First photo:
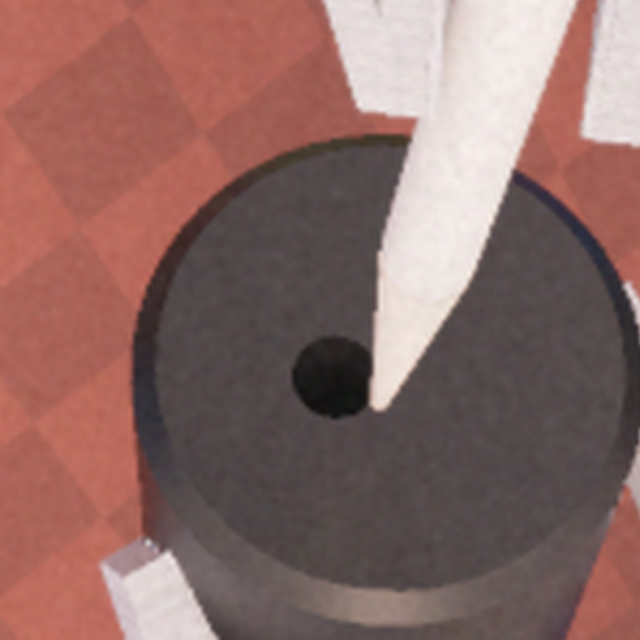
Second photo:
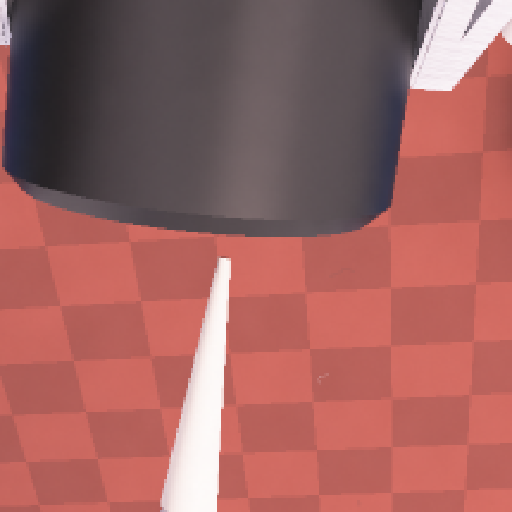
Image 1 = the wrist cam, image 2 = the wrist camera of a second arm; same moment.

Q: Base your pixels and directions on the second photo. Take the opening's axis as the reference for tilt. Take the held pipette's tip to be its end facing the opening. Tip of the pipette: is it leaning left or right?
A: Right.
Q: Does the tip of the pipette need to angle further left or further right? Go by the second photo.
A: Further left
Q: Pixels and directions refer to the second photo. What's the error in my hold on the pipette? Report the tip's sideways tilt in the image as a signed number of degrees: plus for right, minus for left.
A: 2°
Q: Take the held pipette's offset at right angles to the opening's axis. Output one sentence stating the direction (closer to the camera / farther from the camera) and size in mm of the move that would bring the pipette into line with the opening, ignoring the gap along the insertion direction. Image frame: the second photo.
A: Move it 4.8 mm farther from the camera.
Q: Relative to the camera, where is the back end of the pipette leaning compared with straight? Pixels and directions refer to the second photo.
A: Toward the camera
